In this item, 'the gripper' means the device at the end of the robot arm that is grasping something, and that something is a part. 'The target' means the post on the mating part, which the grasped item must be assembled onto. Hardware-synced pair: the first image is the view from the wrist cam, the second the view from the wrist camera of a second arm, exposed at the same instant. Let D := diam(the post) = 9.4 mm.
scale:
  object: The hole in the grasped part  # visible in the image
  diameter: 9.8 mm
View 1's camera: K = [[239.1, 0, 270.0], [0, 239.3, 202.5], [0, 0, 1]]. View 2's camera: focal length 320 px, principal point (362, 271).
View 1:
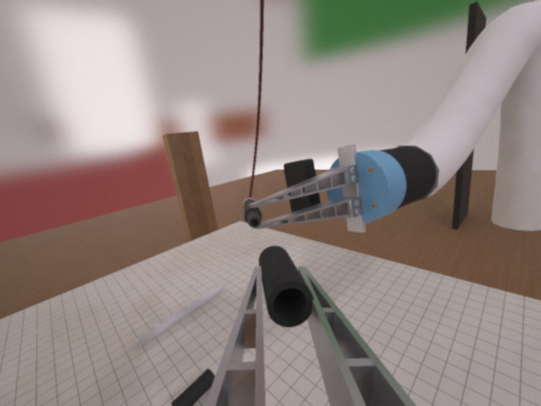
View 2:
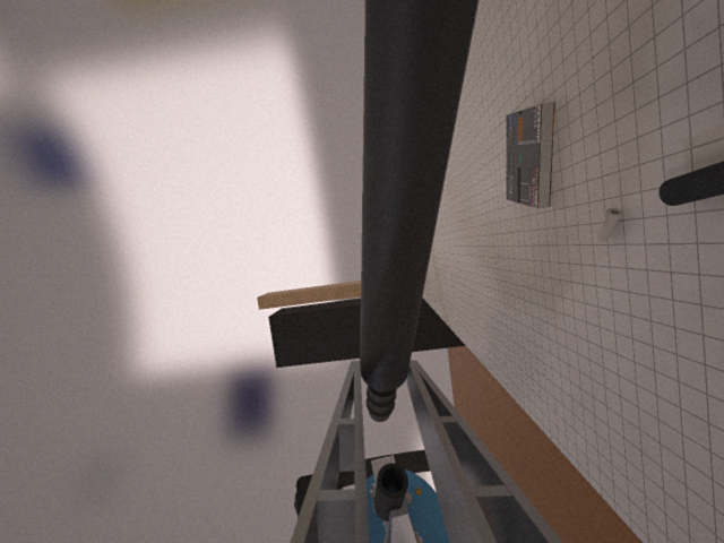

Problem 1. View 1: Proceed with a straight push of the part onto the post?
Not yet. Shift the part 6 mm to the left and 7 mm toward the top of the picture. Then slide it straight on.
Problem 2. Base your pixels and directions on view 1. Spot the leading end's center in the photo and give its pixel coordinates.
(274, 260)
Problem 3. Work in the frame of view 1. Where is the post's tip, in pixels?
(254, 222)
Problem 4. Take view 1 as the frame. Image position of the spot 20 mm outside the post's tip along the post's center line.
(256, 228)
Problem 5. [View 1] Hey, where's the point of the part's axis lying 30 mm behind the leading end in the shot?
(286, 293)
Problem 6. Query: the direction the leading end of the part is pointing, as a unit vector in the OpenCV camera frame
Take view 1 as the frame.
[-0.11, -0.10, 0.99]
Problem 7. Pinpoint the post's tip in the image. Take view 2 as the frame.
(379, 411)
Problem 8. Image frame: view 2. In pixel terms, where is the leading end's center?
(392, 480)
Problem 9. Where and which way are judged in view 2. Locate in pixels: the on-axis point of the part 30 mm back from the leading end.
(388, 500)
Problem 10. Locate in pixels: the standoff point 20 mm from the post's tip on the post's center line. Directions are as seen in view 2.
(376, 436)
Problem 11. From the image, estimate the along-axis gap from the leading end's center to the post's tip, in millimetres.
53 mm
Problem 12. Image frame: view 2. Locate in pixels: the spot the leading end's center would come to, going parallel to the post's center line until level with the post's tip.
(405, 424)
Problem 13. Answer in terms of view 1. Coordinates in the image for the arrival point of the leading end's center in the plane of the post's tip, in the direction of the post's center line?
(263, 233)
